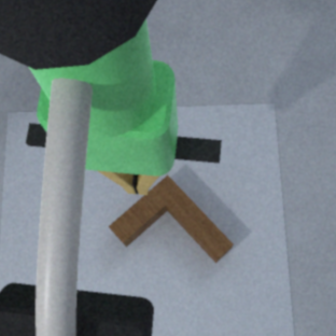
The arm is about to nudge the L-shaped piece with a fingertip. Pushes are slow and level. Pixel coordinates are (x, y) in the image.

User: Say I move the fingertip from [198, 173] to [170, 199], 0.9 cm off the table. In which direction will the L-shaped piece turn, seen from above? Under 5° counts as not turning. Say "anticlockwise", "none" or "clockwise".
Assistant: anticlockwise
